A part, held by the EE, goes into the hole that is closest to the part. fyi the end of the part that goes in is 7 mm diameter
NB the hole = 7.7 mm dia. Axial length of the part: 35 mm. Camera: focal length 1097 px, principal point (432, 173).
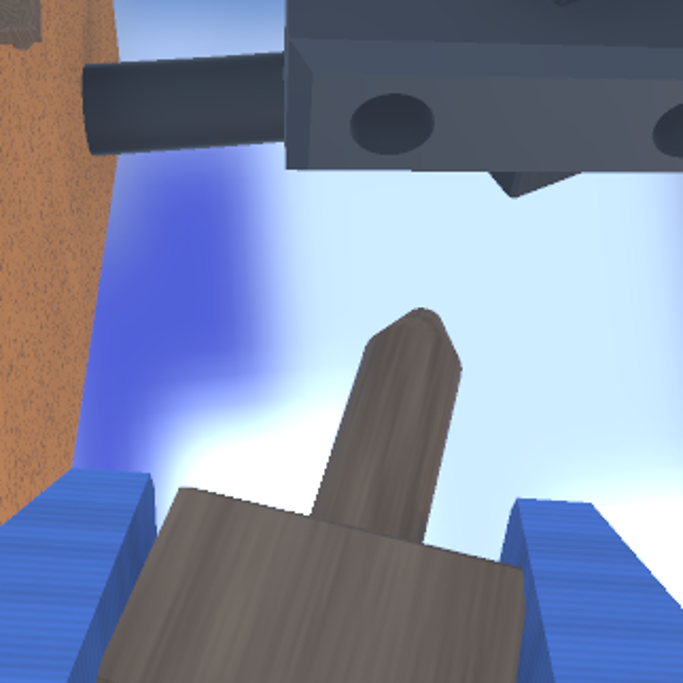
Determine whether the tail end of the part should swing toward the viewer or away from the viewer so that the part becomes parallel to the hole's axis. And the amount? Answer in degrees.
11° away
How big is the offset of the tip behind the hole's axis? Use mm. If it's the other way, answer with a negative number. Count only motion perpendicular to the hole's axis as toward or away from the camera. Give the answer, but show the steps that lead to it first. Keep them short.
Tip at (424, 321), hole at (392, 125)
Gap along the axis ≈ 24.0 mm
Pushed straight in, it lands at (397, 97)
Its miss has a component of 26.6 px toward the viewer
Scale that way ≈ 8.15 px/mm
Offset = 26.6 / 8.15 = 3.3 mm
Answer: -3.3
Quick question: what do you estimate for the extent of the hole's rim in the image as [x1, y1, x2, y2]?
[349, 93, 434, 154]
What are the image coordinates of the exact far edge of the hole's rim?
(395, 154)
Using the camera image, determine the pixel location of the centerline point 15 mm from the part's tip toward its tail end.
(377, 489)
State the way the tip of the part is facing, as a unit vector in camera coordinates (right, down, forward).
[0.19, -0.60, 0.78]
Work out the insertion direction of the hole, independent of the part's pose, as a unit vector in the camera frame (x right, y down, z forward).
[-0.10, -0.73, 0.68]
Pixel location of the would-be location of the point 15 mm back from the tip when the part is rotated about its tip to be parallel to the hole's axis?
(447, 513)
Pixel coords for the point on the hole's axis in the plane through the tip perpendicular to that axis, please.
(417, 347)
